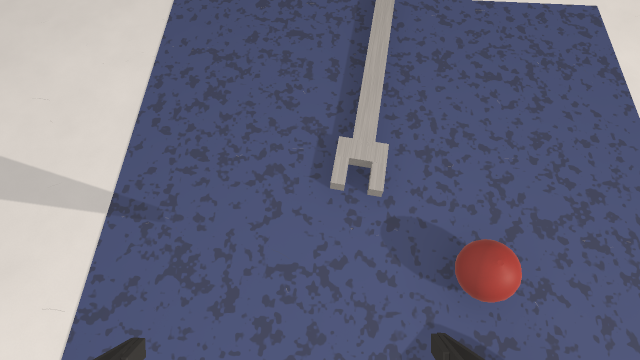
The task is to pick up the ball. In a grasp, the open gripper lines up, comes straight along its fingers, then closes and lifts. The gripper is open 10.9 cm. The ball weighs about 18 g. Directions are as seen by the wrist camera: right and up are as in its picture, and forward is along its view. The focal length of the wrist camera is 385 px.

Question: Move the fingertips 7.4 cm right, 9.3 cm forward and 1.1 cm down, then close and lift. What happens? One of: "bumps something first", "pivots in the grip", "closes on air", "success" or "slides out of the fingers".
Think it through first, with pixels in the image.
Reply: Open fingertips: (331, 300) and (505, 297)
Their height above the table: 1.2 cm
Way in: a finger hits the ball at (509, 295).
Answer: bumps something first
